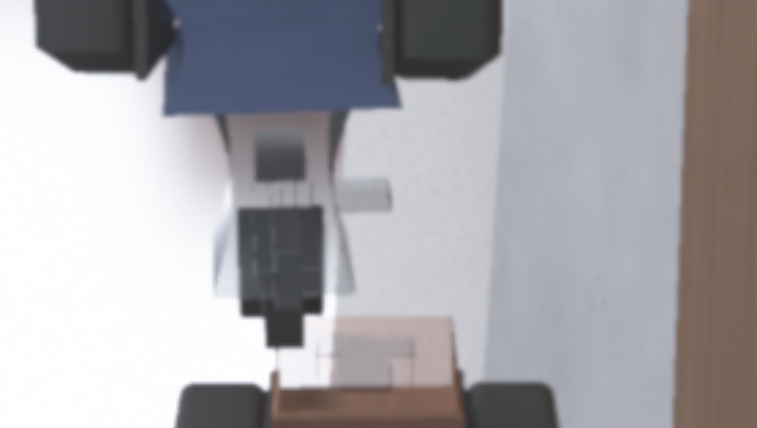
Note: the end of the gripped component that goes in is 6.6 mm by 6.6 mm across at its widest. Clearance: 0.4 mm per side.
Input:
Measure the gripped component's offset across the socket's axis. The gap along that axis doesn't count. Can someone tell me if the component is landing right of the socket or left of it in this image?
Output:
It's landing left of it.
